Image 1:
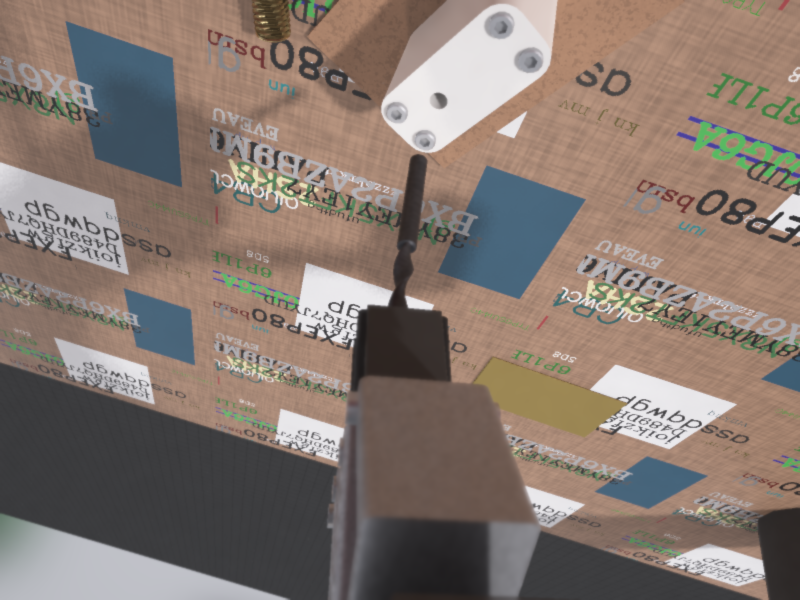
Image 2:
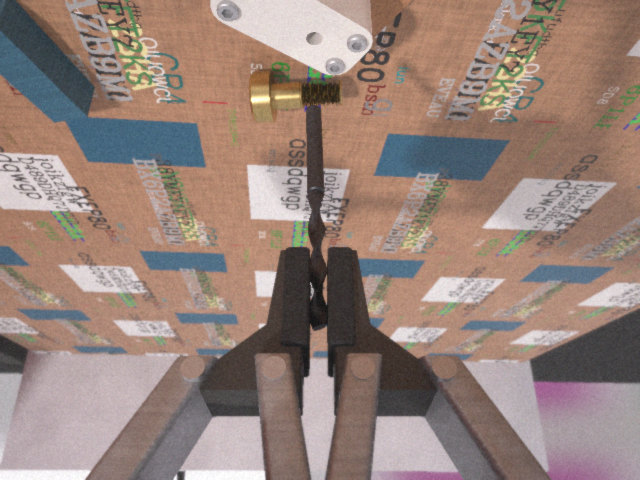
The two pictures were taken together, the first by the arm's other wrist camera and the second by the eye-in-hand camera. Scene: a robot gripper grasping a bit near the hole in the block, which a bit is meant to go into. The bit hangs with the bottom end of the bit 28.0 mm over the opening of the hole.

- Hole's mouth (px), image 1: (438, 101)
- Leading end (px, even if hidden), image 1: (418, 160)
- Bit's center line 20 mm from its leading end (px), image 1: (411, 215)
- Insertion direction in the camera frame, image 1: [0.21, -0.75, 0.62]
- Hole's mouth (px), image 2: (314, 38)
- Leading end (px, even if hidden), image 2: (313, 109)
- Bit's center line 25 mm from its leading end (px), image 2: (315, 176)
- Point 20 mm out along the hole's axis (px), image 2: (314, 87)
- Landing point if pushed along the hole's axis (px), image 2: (314, 39)
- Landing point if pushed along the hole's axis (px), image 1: (437, 100)

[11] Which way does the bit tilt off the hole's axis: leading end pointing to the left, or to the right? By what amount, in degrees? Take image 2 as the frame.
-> Left, 1°

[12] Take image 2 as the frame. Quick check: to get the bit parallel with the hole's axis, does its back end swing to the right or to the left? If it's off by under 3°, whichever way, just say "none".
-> none

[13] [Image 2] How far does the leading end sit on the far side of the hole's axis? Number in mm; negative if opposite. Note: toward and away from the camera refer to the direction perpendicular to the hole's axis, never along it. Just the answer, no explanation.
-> +0.2

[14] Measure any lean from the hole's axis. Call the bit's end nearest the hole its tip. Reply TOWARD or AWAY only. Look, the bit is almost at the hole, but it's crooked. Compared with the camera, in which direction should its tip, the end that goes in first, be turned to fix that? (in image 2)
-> TOWARD

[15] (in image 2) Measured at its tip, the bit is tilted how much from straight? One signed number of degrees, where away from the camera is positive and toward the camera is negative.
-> +6°

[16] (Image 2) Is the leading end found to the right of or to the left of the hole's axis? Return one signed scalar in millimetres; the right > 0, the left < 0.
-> -0.1

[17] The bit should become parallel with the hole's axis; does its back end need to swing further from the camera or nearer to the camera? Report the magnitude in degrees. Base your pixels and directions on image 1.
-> Nearer, 1°
